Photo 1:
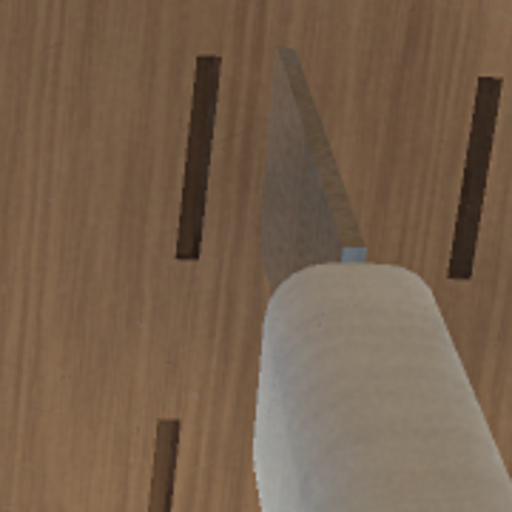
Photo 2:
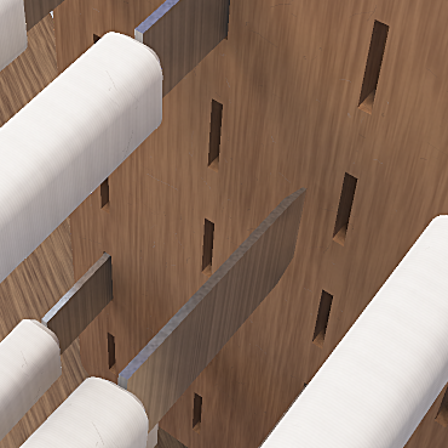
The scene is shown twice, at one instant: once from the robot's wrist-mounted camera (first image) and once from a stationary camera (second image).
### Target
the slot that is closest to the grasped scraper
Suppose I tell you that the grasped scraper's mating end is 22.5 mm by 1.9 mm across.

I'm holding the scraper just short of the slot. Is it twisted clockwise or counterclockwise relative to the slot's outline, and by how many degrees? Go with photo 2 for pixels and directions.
Counterclockwise, 4 degrees.
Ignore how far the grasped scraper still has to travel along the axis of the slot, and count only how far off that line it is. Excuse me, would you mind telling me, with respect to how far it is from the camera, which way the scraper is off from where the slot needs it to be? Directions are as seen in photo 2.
Too far from the camera
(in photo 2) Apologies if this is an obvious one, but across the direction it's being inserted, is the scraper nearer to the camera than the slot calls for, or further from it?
further
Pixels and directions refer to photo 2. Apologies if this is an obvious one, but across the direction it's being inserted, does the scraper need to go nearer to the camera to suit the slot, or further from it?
nearer
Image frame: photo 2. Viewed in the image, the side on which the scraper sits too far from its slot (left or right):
Left
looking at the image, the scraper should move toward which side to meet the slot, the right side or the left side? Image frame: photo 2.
the right side
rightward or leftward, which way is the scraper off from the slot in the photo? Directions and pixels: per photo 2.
leftward
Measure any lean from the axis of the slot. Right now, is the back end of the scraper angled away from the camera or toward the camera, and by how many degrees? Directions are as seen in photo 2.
Toward the camera, 14 degrees
